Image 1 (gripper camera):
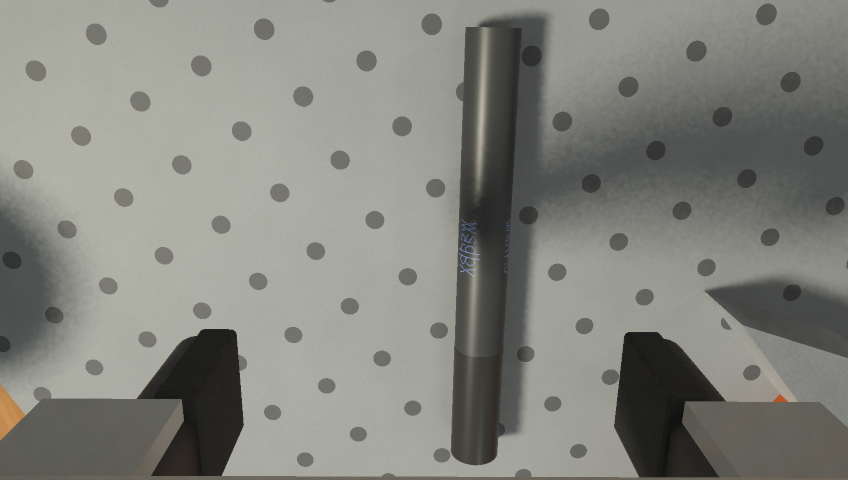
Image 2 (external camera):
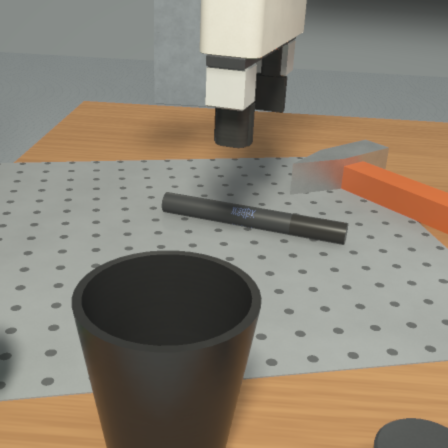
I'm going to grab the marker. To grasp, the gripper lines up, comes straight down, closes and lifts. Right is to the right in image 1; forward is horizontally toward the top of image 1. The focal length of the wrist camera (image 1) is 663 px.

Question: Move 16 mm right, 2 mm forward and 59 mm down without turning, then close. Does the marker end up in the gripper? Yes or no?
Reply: No

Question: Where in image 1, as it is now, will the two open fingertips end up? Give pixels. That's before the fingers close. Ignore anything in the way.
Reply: (347, 272) and (614, 274)

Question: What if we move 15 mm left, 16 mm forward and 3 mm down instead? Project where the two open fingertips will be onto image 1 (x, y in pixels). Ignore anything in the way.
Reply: (162, 304) and (546, 306)

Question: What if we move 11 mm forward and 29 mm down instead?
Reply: (267, 277) and (587, 279)

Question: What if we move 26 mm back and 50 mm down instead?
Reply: (291, 374) and (560, 375)
